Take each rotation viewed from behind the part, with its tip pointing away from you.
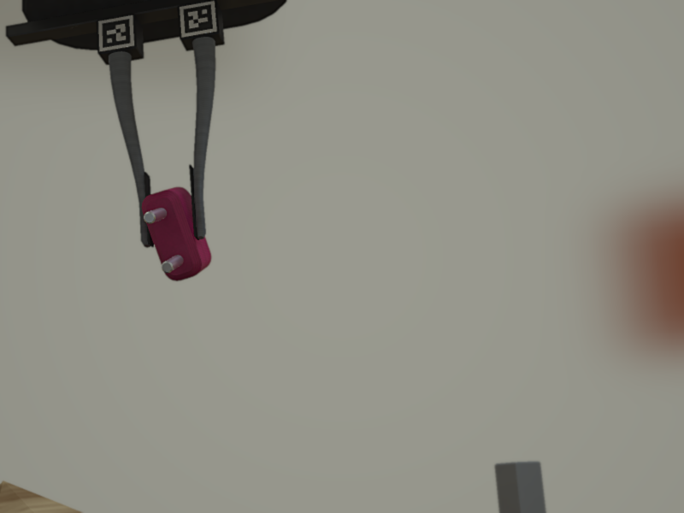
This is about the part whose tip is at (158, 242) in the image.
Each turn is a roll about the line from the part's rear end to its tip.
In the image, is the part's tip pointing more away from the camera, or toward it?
Toward

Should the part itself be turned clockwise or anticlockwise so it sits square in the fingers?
Anticlockwise

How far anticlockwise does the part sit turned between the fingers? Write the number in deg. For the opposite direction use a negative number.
-9
